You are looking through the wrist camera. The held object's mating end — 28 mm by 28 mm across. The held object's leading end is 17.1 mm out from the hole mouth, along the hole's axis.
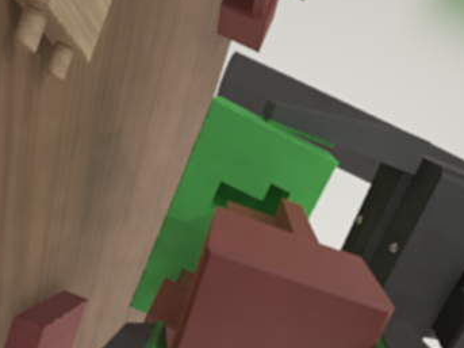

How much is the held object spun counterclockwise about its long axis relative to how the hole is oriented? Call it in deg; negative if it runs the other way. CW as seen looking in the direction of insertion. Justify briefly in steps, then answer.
Across its tip, its midline runs from (226, 214) to (285, 235)
Matched to the hole, that would run from (227, 211) to (284, 238)
So it's rolled about 6° counterclockwise
Answer: 6

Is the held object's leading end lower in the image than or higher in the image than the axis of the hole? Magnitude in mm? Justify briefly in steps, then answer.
Tip at (256, 225), hole at (245, 208)
Gap along the axis ≈ 17.1 mm
Pushed straight in, it lands at (256, 215)
Its miss has a component of 6.4 px down in the image
Scale that way ≈ 2.28 px/mm
Offset = 6.4 / 2.28 = 2.8 mm
Answer: lower, 2.8 mm

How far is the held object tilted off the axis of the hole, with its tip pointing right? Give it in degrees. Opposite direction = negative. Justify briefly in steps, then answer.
Tip at (256, 225)
50 mm back along its center line: (260, 265)
If it were straight, that would be at (256, 265)
The difference has a component of 4.3 px right
At about 3.15 px/mm, that's 4.3 / 3.15 = 1.4 mm
Its back end leans asin(1.4 / 50) = 2° that way, so its tip points left
Answer: -2

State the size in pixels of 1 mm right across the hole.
2.3

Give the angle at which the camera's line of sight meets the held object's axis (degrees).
15°

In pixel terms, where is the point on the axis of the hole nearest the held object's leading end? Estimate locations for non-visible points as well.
(244, 218)
